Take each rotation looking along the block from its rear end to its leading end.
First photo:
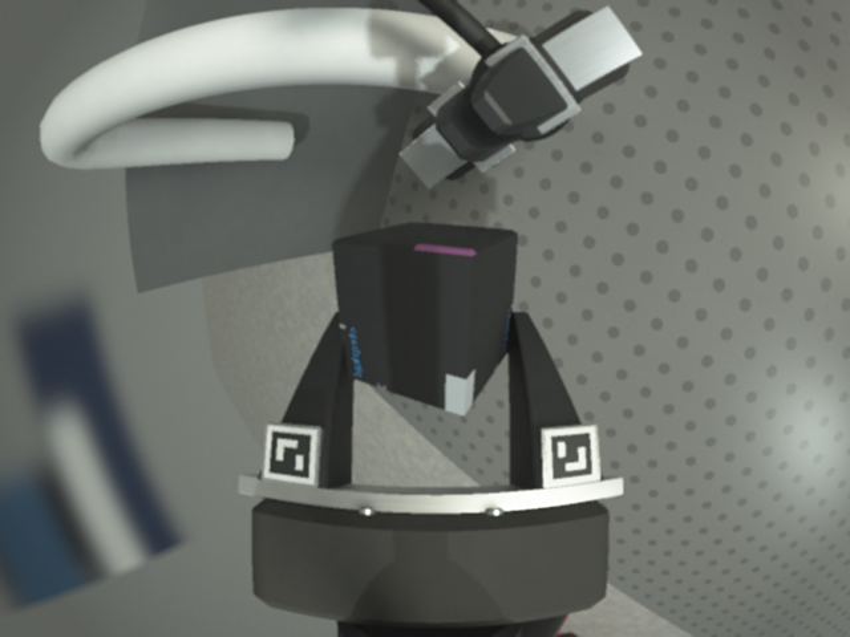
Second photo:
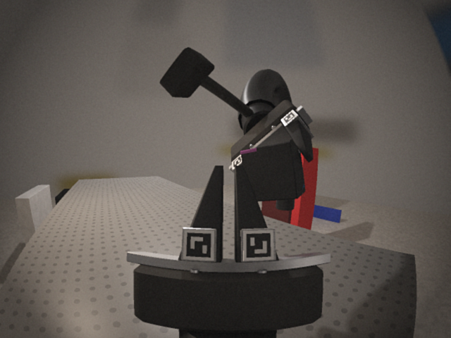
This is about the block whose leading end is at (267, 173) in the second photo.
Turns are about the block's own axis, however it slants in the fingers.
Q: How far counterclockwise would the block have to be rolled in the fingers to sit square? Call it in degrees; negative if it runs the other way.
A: -28
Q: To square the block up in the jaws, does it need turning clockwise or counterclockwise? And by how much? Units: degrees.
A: Clockwise, 28°
